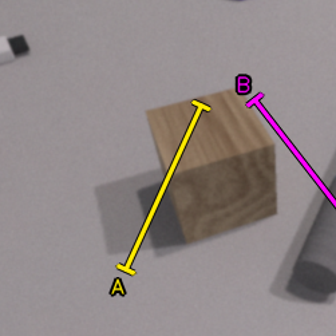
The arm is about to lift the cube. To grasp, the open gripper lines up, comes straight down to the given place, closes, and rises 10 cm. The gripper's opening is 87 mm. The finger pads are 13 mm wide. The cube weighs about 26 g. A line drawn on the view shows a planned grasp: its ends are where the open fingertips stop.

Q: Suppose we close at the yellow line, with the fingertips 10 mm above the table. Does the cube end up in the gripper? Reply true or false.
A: false
